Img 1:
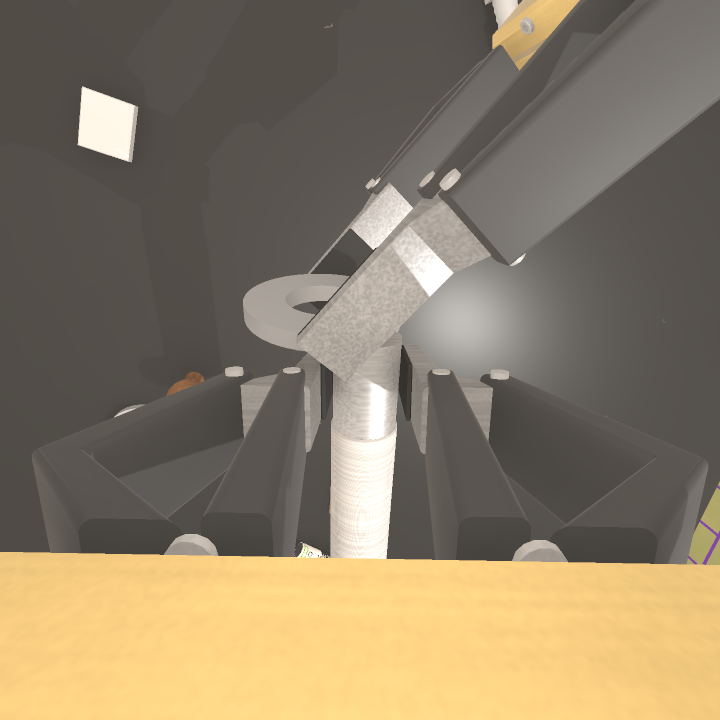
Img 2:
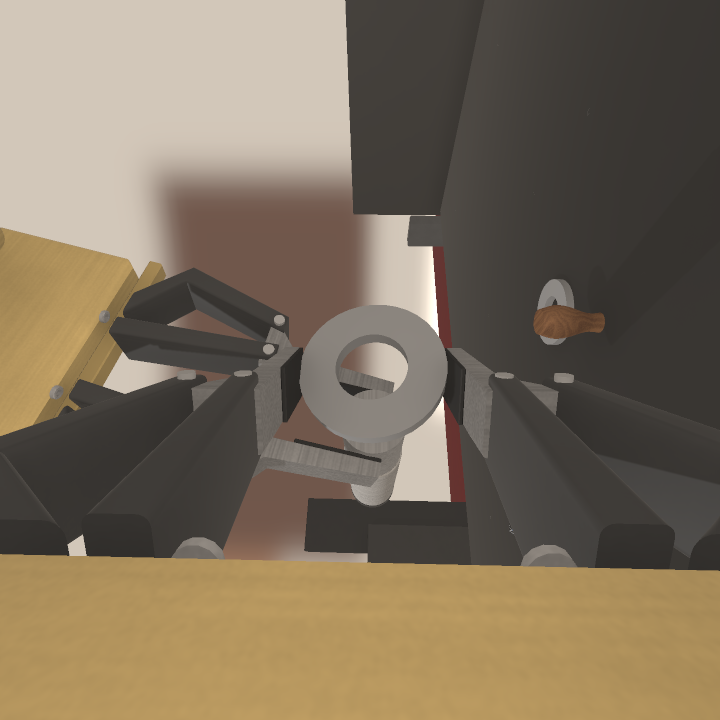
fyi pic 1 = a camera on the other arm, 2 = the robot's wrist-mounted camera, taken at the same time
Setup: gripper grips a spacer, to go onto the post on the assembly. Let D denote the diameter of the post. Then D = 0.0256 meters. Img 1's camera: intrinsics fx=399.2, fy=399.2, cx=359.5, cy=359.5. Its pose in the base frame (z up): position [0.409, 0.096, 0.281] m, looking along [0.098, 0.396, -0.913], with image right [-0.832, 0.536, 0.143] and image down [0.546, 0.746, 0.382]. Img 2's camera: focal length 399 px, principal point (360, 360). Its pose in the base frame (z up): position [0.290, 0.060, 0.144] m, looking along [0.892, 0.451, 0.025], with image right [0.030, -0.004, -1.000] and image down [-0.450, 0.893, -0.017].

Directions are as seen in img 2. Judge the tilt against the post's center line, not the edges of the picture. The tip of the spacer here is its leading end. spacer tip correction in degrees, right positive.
-7
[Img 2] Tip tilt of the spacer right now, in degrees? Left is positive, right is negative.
-7°
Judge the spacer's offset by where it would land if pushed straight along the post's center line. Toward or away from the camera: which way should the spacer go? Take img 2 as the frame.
Toward the camera
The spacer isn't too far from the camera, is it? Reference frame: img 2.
Yes, it is.
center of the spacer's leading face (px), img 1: (324, 315)
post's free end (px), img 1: (367, 335)
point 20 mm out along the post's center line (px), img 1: (370, 282)
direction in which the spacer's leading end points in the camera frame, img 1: [-0.06, 0.86, 0.50]
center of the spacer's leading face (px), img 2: (373, 373)
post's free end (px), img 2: (373, 420)
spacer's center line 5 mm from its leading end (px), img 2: (371, 367)
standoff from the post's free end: 8.1 mm
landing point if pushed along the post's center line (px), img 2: (373, 382)
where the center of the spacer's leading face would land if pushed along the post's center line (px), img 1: (324, 336)
